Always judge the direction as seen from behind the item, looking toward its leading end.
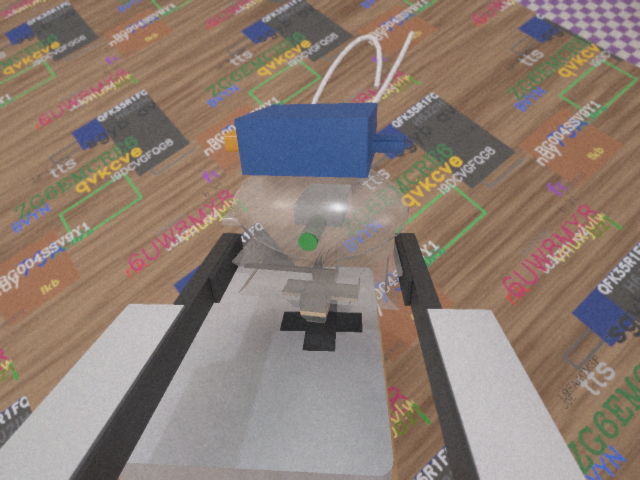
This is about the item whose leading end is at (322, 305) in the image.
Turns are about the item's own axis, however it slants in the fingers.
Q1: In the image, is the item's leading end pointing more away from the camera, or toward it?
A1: Away

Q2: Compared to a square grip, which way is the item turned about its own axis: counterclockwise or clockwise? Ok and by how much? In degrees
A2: Clockwise, 8°
